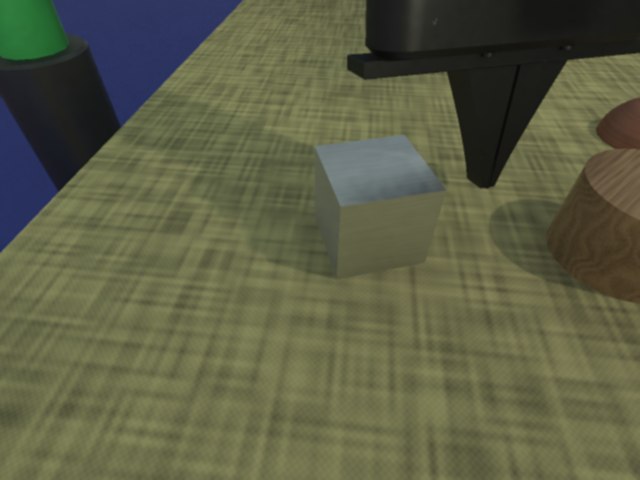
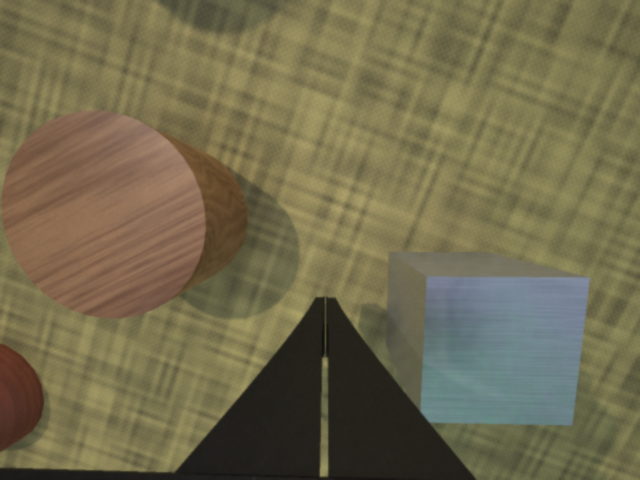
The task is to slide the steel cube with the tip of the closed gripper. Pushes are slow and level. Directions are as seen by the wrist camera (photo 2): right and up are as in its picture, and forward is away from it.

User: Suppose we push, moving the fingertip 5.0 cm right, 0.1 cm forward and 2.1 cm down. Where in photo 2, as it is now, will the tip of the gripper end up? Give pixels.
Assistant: (462, 369)

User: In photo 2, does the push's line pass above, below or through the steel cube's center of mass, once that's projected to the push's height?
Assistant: Below it

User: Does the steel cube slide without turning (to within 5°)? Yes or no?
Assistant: No

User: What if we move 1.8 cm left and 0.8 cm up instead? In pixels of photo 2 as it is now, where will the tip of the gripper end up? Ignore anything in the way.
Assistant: (275, 289)

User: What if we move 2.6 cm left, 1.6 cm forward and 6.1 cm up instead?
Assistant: (262, 156)

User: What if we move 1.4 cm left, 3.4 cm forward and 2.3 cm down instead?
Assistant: (295, 340)
